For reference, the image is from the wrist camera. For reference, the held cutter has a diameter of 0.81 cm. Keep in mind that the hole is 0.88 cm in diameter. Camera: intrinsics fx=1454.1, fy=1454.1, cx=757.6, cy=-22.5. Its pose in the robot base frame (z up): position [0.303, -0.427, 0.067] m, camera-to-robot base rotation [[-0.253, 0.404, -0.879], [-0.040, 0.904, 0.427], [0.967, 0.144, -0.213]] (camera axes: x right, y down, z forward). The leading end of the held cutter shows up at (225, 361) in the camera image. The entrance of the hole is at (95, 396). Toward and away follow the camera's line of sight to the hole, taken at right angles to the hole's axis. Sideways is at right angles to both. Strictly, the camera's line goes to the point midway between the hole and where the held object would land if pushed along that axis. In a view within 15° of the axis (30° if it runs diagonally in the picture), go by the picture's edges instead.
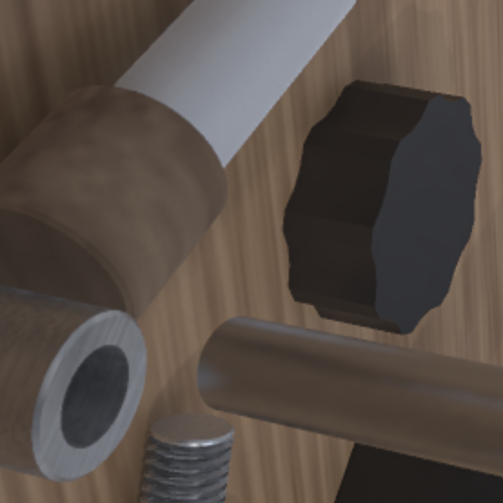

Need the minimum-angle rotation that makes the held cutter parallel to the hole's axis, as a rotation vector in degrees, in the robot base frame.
[-9, -9, 0]
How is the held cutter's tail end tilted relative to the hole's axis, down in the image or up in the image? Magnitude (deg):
0°
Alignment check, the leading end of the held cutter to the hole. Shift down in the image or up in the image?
Down
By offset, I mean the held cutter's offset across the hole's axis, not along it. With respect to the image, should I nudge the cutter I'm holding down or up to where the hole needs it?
down
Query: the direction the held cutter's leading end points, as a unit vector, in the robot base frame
[-0.15, 0.16, -0.98]
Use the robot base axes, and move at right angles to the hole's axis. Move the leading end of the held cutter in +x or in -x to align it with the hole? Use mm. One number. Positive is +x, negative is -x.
6
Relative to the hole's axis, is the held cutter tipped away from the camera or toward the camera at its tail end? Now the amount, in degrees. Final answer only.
Toward, 13°
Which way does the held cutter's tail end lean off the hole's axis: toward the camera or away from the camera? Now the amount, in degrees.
Toward, 13°
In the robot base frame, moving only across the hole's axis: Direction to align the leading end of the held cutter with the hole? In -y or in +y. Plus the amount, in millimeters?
+y, 1 mm
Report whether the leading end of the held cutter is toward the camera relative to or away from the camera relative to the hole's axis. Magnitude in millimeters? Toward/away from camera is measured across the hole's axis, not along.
Away, 3 mm
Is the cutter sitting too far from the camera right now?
Yes
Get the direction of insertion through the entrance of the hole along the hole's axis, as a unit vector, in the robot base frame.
[0.00, 0.00, -1.00]
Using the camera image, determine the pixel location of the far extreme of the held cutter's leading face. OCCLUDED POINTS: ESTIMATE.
(249, 367)
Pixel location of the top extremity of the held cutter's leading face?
(237, 324)
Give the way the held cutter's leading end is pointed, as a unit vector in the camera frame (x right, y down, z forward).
[-0.91, -0.05, 0.41]
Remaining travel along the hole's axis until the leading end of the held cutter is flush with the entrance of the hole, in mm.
9 mm
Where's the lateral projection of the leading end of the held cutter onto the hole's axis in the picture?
(186, 417)
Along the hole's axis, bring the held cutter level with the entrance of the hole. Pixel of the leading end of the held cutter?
(137, 341)
